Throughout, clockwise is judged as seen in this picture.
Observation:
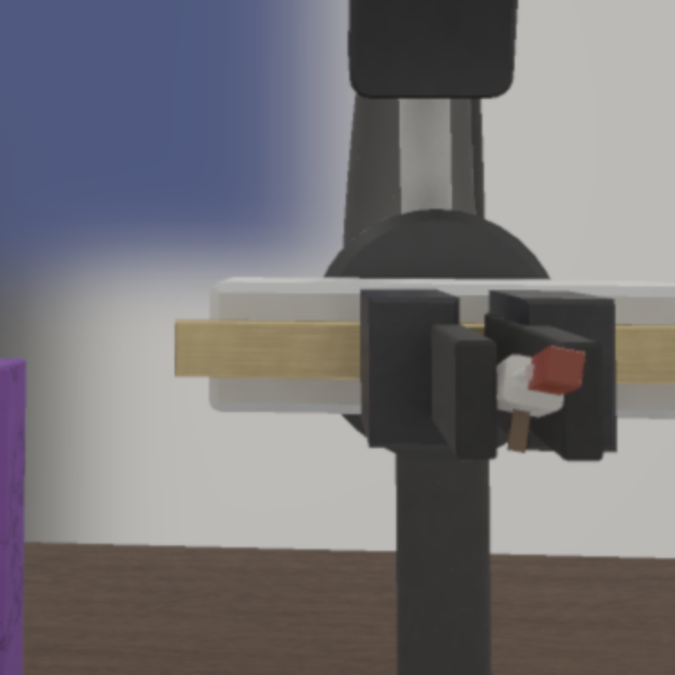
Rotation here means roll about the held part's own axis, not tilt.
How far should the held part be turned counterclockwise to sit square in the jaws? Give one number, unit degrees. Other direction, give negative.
9.9

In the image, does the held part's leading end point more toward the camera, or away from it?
toward

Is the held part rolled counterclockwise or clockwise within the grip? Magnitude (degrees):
clockwise, 9.9°
